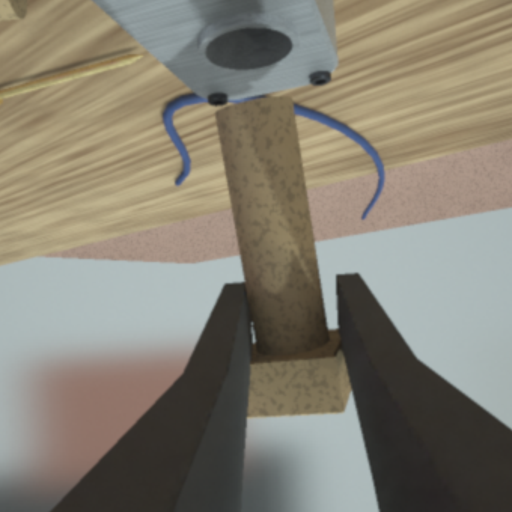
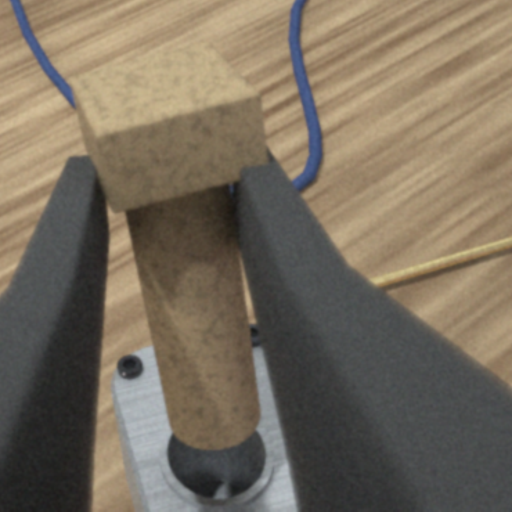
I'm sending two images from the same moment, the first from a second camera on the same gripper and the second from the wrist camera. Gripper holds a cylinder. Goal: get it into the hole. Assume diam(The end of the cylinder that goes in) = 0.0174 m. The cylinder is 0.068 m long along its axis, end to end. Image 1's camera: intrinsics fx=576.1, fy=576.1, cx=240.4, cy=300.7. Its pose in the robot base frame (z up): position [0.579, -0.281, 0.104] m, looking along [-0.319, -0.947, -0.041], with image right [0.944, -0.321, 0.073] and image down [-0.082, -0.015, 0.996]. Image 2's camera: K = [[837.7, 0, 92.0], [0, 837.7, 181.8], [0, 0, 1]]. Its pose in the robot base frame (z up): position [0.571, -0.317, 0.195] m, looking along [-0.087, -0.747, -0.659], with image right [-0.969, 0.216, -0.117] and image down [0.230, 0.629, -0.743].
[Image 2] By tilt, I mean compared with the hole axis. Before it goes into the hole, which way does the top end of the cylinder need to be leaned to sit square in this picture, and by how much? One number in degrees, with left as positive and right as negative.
-5.5°
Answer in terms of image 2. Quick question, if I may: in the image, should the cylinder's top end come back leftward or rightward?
It should come back 5.5° rightward.
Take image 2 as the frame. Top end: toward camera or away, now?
away
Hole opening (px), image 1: (248, 50)
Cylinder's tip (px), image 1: (253, 106)
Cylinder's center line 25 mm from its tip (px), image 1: (272, 218)
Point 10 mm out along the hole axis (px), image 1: (252, 94)
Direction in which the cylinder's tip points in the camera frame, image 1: [-0.17, -0.97, -0.16]
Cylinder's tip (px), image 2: (214, 414)
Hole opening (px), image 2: (216, 452)
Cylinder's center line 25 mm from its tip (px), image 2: (196, 309)
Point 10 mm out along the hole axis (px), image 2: (215, 424)
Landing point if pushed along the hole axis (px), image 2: (215, 449)
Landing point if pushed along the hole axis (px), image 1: (249, 51)
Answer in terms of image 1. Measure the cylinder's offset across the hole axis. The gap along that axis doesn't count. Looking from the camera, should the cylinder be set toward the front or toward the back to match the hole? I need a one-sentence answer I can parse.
It should be set toward the front.
